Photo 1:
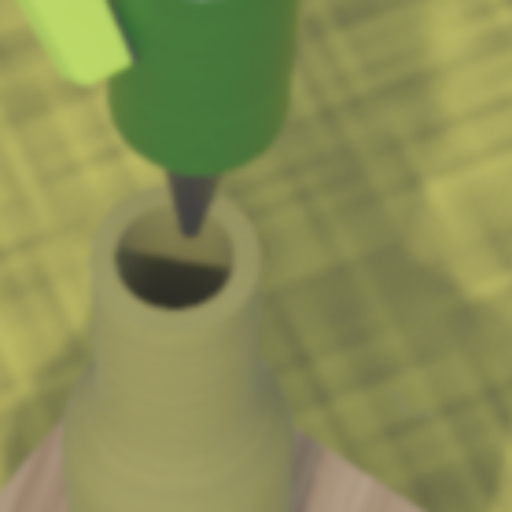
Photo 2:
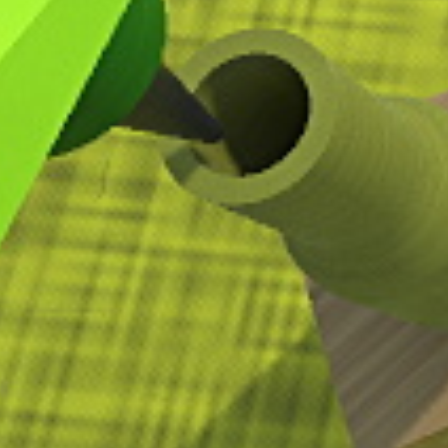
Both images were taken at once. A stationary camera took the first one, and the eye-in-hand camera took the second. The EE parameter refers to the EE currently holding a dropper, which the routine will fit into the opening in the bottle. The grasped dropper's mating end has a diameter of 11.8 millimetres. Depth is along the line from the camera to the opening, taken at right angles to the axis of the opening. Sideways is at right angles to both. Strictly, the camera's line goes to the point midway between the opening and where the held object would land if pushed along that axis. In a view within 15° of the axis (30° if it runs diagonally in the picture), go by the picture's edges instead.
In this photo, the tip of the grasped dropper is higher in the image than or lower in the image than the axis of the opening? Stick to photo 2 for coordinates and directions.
Lower
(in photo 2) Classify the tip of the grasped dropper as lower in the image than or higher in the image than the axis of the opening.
Lower
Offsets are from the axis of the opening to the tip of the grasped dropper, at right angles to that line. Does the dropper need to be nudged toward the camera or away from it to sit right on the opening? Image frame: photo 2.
Toward it
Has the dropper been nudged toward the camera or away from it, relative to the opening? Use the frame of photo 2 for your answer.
Away from it
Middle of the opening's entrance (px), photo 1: (174,257)
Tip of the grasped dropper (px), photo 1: (190,229)
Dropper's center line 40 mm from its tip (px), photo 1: (200,58)
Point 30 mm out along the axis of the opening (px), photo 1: (172,133)
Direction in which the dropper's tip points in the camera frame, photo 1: [-0.01, 0.43, 0.90]
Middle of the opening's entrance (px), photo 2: (247,113)
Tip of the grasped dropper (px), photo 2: (213,133)
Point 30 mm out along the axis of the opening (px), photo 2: (116,34)
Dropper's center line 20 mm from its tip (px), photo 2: (121,84)
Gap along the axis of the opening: 0.2 mm
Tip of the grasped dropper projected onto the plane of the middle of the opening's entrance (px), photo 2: (214,134)
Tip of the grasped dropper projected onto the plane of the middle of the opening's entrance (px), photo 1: (190,230)
